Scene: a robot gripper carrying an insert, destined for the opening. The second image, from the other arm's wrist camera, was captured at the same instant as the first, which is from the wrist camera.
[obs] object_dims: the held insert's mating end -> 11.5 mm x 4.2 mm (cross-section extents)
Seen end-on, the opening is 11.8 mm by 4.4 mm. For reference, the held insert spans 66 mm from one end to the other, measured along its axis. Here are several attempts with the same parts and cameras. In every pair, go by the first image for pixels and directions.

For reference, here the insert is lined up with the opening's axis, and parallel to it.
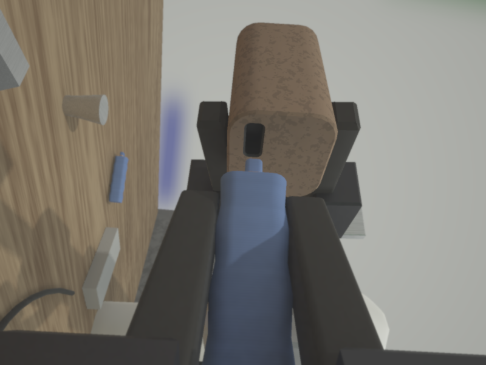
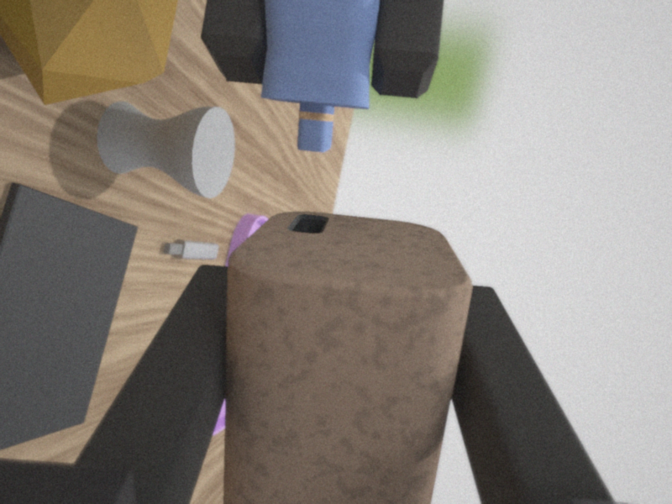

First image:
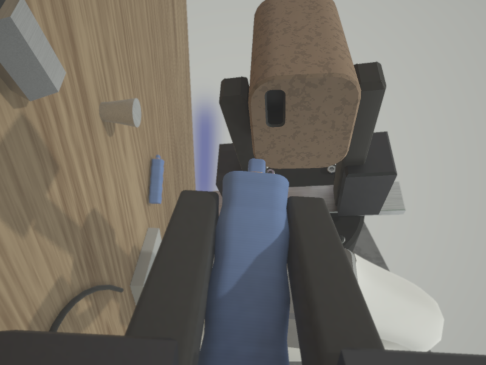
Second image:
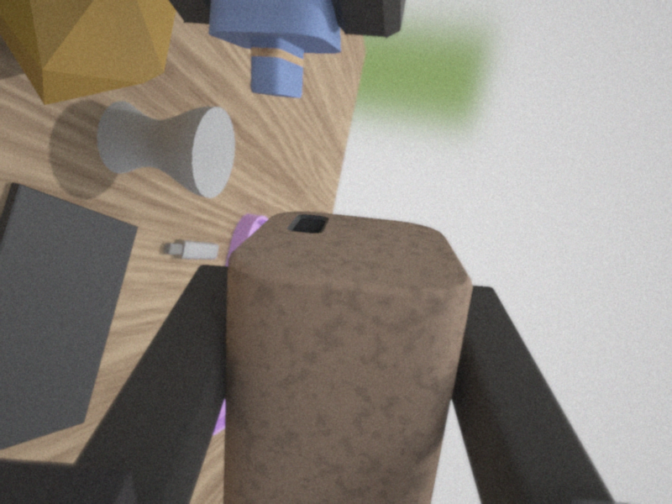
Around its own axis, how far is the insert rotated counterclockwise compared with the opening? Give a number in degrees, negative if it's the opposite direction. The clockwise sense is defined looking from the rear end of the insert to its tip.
-8

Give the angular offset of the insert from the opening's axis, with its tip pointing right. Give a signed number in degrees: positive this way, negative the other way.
+1

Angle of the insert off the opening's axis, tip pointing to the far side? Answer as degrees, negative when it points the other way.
0

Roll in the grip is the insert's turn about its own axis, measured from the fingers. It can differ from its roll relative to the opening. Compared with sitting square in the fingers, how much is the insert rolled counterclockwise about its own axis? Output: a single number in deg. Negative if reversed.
0

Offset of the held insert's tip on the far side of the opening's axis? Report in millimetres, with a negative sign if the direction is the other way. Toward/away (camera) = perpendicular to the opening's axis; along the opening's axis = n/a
+5

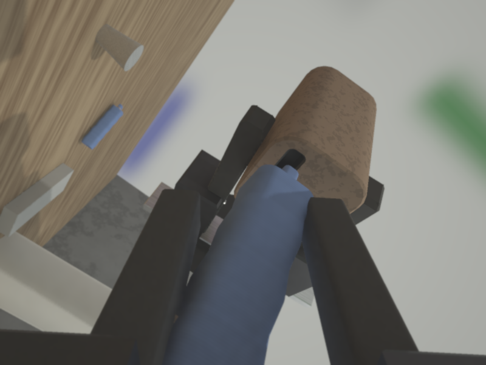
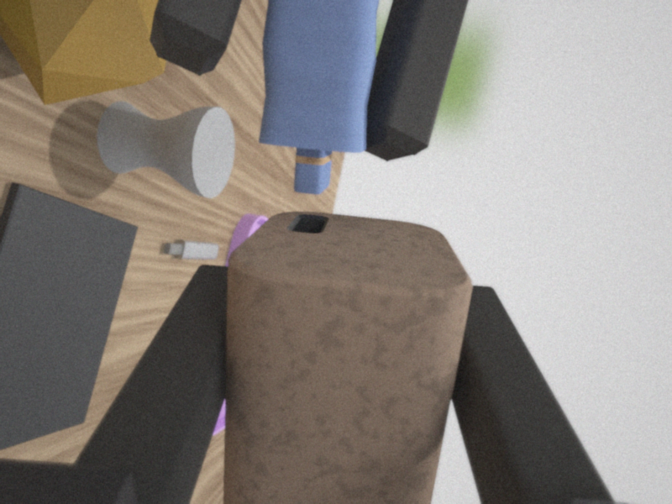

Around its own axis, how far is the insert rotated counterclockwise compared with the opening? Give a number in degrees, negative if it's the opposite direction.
-2

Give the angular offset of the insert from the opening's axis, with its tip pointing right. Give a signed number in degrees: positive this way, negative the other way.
0

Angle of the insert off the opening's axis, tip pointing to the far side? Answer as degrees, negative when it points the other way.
0

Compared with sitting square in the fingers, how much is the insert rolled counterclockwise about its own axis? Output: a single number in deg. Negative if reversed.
-28

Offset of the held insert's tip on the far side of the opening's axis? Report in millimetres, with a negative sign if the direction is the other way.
0
